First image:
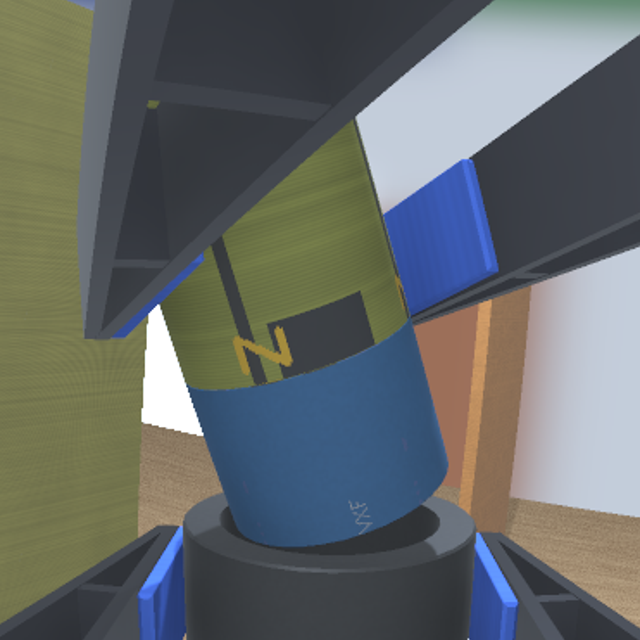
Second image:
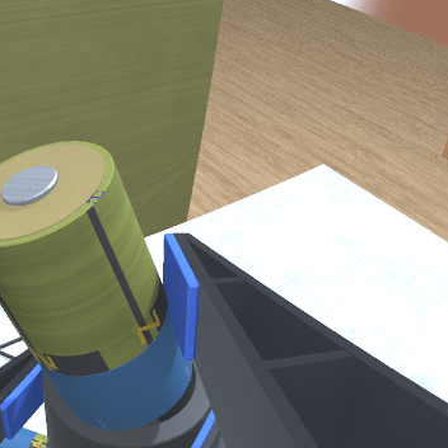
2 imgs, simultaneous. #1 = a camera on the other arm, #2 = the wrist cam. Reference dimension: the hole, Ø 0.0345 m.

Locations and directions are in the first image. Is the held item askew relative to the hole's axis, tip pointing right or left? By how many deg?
right, 17 degrees
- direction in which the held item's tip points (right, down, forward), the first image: [0.27, 0.94, 0.20]
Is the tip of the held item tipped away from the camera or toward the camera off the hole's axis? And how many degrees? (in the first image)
away, 10 degrees
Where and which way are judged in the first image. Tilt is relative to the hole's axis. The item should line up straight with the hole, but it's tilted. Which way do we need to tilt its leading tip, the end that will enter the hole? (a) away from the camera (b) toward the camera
b
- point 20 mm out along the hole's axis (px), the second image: (134, 325)
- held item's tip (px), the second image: (127, 376)
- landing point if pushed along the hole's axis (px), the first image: (339, 527)
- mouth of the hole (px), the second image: (130, 375)
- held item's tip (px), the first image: (340, 489)
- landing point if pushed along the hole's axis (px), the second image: (126, 389)
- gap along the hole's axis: 0.61 cm
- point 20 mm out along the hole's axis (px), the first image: (332, 391)
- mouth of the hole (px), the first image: (329, 517)
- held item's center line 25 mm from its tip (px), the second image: (93, 313)
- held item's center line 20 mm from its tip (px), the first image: (302, 365)
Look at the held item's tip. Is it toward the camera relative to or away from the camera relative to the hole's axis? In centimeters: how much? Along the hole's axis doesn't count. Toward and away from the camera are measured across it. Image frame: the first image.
toward, 0.49 cm
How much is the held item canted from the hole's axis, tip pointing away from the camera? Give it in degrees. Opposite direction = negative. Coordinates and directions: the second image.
2
